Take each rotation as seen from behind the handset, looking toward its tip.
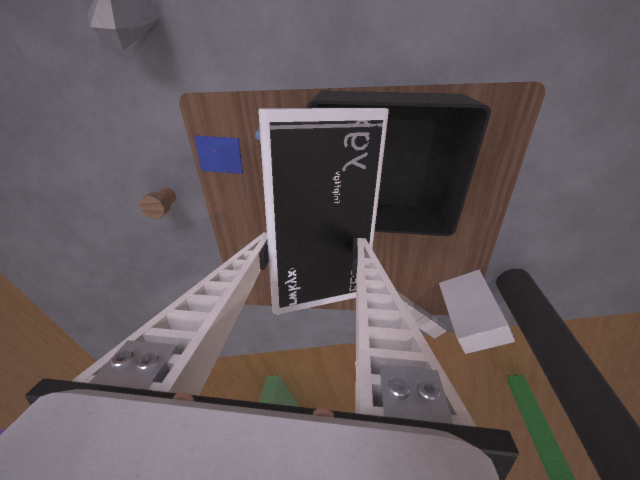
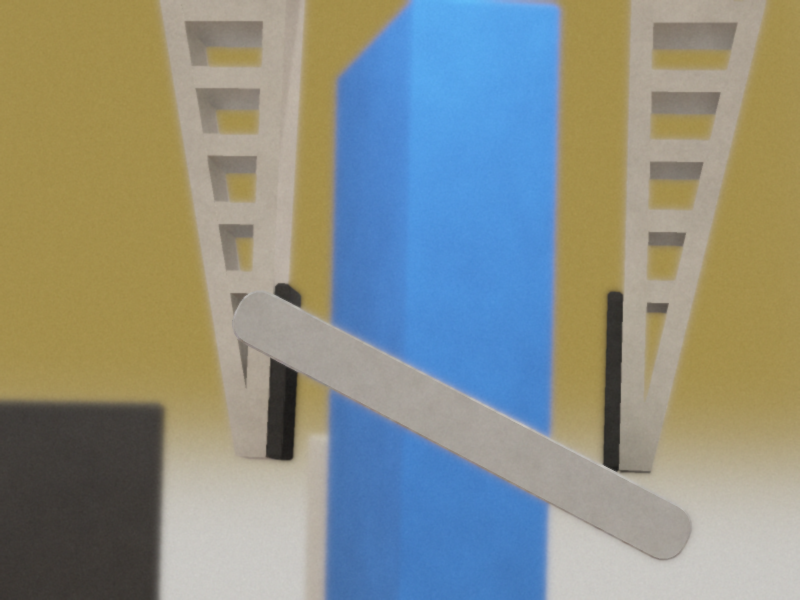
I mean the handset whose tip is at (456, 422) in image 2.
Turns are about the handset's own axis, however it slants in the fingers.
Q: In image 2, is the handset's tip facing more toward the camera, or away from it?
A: toward
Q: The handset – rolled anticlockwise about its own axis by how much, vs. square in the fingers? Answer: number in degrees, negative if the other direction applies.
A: 26
